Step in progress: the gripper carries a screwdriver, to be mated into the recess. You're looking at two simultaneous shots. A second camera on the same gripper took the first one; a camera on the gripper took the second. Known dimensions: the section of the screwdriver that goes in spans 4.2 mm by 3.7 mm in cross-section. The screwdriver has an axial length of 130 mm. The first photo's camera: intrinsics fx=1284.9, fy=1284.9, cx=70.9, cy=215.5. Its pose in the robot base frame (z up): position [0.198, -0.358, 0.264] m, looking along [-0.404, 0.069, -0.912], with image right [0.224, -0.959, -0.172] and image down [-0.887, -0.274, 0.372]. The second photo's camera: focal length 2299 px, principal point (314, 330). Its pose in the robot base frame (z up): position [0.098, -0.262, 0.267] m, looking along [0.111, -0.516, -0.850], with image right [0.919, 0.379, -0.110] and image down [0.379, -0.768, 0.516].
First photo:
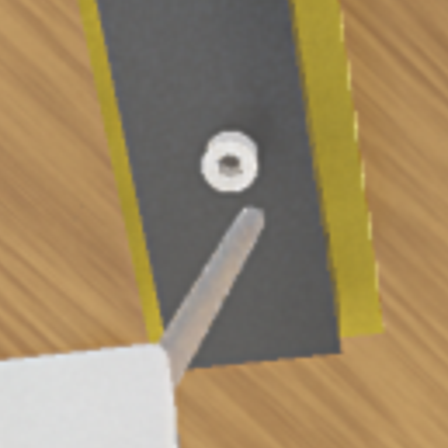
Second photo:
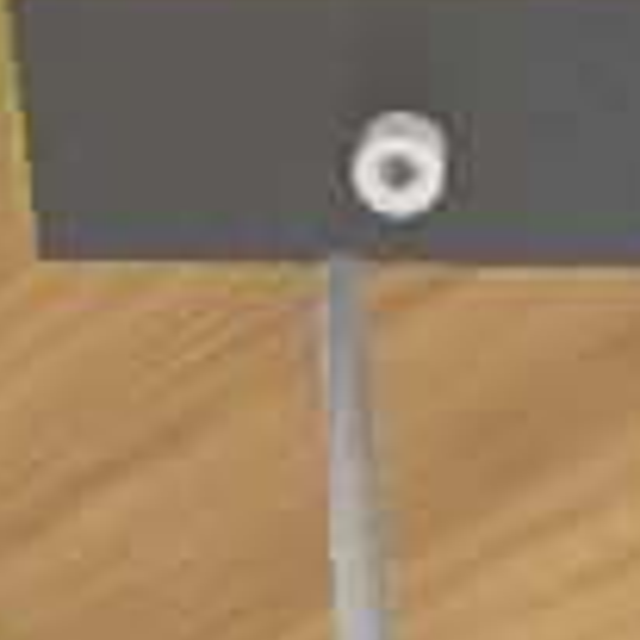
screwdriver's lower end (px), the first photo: (251, 218)
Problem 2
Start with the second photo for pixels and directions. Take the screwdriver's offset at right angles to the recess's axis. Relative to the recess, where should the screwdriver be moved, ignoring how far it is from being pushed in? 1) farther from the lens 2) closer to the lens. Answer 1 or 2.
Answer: 2
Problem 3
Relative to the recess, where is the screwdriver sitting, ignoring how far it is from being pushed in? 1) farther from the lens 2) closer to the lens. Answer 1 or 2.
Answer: 1
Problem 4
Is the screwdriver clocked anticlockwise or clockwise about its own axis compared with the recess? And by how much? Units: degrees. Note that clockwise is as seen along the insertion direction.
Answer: Can't tell exactly from this view: probably between 21.0 degrees clockwise and 13.0 degrees anticlockwise. I'd look again from closer, or from another side.
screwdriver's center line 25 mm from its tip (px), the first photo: (224, 265)
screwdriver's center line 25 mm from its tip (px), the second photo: (349, 389)
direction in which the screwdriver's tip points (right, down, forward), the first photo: [0.28, -0.26, 0.92]
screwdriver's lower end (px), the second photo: (341, 270)
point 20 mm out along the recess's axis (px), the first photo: (221, 211)
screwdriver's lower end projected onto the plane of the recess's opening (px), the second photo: (354, 206)
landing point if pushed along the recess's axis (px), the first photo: (255, 189)
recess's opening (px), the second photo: (398, 175)
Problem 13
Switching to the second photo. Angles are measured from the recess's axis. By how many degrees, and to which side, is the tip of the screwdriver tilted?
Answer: 6.5° to the left
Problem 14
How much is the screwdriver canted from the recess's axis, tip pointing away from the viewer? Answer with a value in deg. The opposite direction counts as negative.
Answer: 6.5
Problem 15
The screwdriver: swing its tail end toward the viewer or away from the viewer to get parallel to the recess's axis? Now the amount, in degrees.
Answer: 6.5 degrees away
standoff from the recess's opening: 13.2 mm
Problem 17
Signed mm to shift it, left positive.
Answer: -3.8 mm
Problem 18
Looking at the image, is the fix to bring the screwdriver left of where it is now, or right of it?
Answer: The fix is to bring it right.
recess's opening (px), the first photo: (229, 166)
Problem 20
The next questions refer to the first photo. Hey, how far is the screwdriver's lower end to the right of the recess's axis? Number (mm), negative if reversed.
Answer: 4.8
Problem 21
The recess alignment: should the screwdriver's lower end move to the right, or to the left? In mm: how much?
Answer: 4.8 mm left
